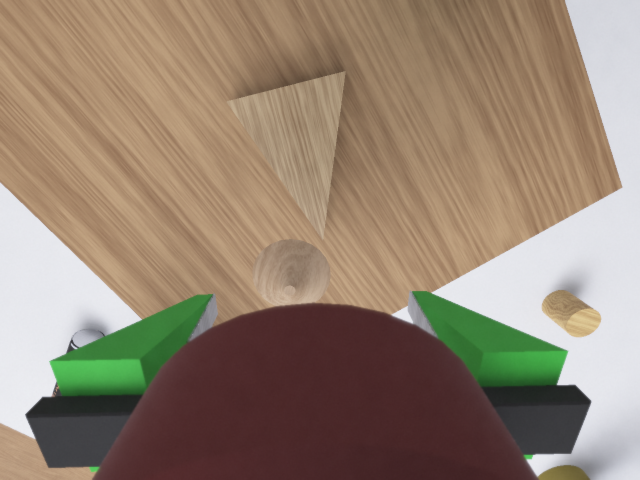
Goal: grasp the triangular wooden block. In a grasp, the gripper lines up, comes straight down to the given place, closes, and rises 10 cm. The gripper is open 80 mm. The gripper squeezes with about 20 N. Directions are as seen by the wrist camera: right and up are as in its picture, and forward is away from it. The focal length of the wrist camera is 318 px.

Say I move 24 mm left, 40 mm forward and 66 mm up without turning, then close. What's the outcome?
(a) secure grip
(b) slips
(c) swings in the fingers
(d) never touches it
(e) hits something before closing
d

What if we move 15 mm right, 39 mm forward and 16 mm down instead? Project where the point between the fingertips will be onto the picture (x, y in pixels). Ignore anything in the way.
(342, 318)

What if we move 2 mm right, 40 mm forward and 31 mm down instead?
(318, 344)
